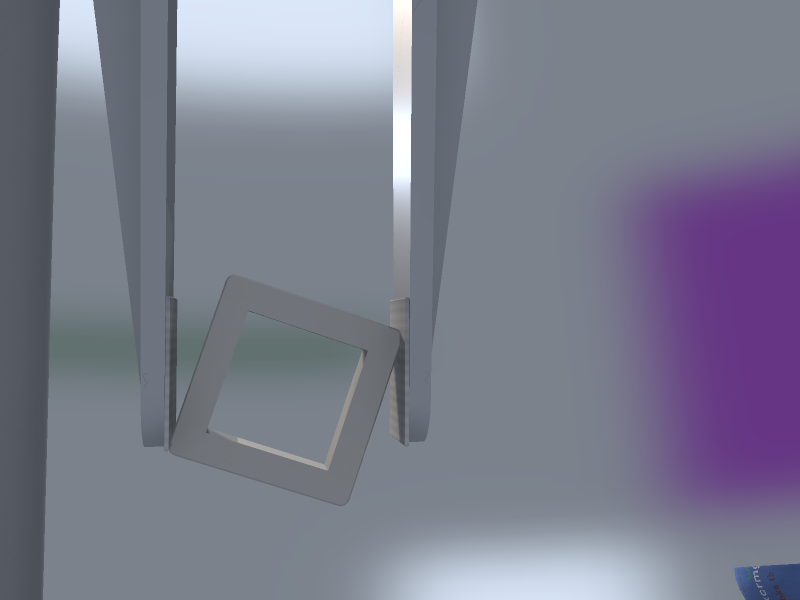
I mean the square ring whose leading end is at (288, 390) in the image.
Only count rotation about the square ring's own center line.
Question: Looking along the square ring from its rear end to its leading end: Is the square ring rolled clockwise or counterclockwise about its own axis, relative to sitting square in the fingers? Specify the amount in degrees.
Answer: counterclockwise, 18°

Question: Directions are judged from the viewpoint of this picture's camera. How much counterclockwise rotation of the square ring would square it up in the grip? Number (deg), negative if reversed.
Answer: +18

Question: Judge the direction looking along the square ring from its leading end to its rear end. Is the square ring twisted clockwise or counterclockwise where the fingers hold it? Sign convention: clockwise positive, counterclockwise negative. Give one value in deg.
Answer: +18
